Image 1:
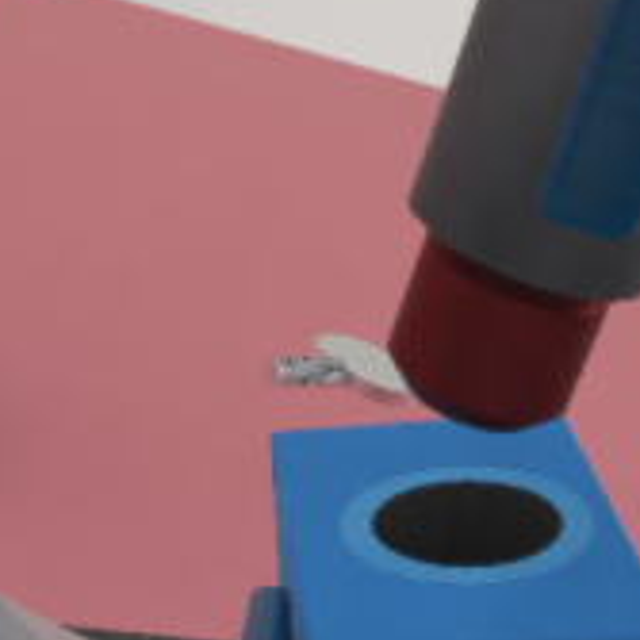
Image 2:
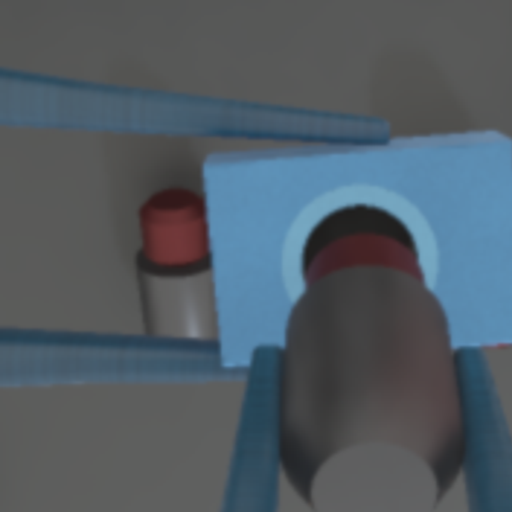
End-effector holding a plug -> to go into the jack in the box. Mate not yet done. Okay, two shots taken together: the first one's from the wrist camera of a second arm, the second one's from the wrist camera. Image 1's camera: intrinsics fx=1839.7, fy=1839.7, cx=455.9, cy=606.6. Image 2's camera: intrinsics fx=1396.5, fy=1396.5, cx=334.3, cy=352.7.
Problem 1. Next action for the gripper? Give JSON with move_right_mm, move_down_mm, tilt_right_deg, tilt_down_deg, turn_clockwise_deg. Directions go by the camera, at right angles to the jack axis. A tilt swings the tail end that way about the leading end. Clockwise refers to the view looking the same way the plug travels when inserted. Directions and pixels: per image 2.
{"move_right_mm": 0.0, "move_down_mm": 0.0, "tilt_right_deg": 2, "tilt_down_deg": -20, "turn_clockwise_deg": 0}
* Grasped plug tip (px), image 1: [467, 399]
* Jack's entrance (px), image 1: [467, 522]
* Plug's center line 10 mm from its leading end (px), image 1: [510, 287]
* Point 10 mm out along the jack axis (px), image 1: [467, 412]
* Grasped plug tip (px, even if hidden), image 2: [364, 278]
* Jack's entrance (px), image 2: [360, 263]
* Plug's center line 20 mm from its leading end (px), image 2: [368, 365]
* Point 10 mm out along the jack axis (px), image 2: [364, 276]
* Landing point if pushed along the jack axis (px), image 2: [359, 263]
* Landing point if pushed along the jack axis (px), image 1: [467, 522]
